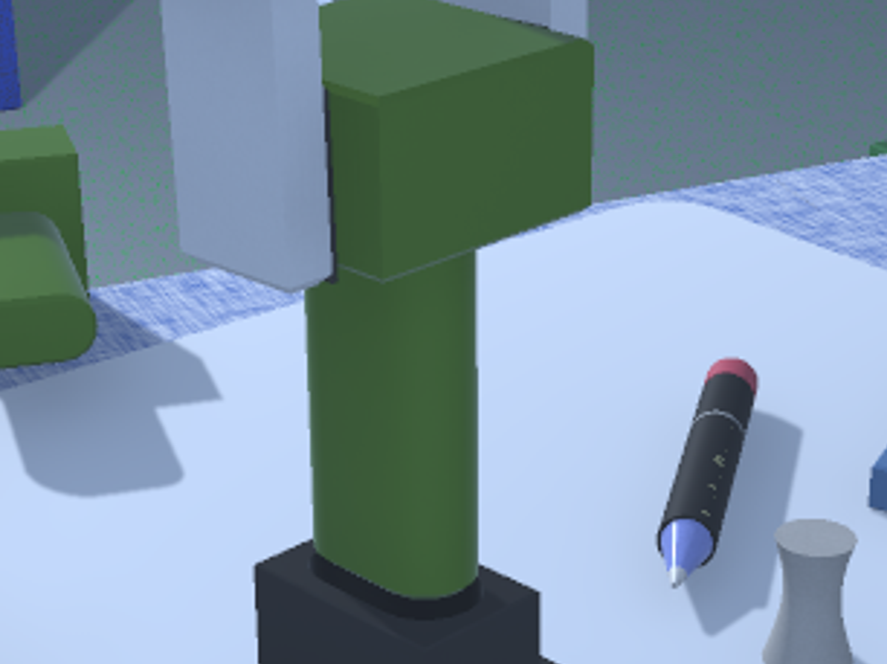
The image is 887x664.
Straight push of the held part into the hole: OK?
Yes. It's lined up and straight, so slide it straight in.

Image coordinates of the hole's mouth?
[395, 576]

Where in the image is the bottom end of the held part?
[395, 563]

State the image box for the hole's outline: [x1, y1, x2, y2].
[309, 536, 483, 620]

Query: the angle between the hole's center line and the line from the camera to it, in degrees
61

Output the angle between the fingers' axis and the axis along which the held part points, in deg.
2

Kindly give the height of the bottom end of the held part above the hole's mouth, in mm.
2

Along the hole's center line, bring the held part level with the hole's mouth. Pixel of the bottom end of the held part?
[395, 576]
